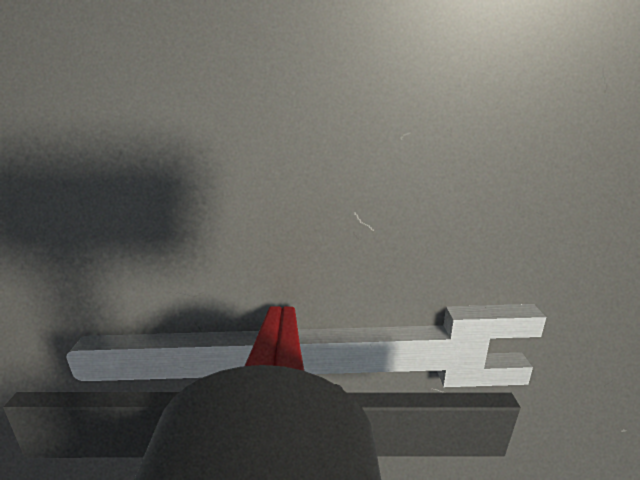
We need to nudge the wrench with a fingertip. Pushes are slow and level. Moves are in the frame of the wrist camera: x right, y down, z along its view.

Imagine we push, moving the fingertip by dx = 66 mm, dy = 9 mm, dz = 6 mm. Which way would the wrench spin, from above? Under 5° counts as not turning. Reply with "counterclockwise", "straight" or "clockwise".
straight

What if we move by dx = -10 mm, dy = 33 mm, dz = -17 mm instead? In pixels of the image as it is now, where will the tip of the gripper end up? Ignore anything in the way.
(249, 414)

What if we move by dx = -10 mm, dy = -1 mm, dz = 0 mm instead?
(258, 308)

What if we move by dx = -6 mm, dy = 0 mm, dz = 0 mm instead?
(265, 311)
